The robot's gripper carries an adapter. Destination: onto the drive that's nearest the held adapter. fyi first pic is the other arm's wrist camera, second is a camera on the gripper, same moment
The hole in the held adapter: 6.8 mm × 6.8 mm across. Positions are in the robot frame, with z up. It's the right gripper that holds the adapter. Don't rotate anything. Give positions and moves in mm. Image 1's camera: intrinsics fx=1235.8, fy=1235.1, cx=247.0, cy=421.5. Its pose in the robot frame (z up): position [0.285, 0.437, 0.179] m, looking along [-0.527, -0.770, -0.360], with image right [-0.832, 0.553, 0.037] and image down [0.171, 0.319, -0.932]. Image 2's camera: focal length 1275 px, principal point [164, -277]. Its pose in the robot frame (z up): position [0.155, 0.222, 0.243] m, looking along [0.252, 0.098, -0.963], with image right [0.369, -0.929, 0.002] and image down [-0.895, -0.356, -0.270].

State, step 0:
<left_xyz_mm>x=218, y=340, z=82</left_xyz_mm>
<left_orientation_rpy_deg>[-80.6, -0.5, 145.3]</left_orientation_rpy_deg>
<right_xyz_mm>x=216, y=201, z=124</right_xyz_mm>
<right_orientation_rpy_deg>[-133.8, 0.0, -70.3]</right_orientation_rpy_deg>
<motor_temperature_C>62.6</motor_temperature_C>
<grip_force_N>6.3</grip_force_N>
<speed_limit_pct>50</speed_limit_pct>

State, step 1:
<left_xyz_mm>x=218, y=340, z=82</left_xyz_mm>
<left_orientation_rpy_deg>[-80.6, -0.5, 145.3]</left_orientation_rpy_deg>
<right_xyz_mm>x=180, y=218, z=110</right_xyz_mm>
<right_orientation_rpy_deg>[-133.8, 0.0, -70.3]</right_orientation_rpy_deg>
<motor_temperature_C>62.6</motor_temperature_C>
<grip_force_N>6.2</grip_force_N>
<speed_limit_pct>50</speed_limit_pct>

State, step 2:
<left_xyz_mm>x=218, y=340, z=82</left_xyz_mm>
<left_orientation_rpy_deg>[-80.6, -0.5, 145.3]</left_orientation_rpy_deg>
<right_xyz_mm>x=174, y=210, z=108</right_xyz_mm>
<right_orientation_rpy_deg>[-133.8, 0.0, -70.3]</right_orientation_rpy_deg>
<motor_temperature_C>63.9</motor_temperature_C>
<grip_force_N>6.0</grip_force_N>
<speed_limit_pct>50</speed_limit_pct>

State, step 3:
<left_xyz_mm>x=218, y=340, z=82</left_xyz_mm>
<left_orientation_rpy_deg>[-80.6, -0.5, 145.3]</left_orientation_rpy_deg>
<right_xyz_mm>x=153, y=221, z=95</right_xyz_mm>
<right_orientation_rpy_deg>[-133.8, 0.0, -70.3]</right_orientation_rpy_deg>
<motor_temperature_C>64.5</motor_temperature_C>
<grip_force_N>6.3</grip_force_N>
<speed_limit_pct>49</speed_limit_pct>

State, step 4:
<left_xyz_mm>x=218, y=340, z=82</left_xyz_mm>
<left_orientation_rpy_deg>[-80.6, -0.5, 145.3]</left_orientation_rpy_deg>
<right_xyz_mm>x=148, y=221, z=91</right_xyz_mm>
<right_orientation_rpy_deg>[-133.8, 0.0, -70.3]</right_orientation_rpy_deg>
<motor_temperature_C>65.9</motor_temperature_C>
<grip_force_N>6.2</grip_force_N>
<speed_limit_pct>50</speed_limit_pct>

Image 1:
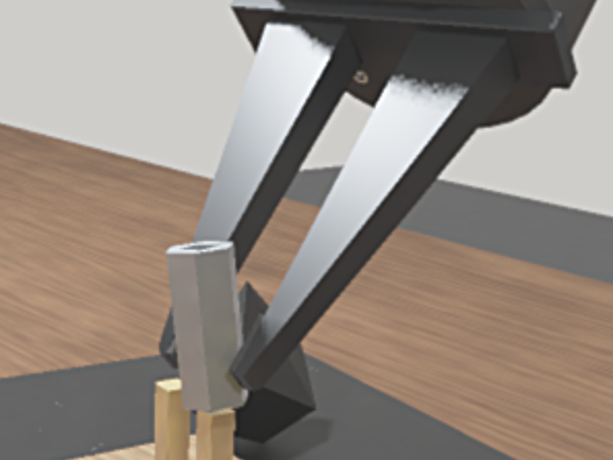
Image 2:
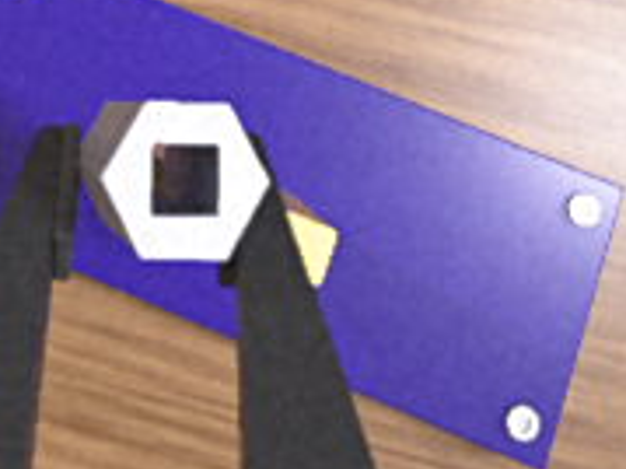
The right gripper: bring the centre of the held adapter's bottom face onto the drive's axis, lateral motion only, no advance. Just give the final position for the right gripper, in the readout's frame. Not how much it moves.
x=146, y=218, z=91
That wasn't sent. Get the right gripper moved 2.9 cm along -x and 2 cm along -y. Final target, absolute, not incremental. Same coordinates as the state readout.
x=119, y=201, z=91
